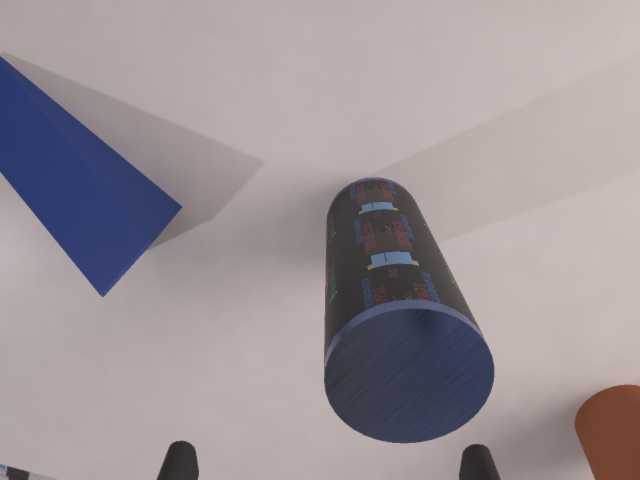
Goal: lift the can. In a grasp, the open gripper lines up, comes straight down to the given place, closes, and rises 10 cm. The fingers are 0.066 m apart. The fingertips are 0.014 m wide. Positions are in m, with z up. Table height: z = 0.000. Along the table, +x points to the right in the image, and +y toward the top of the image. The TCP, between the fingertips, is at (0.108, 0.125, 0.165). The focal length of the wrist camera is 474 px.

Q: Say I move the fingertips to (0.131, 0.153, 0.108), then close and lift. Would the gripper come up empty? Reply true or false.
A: true
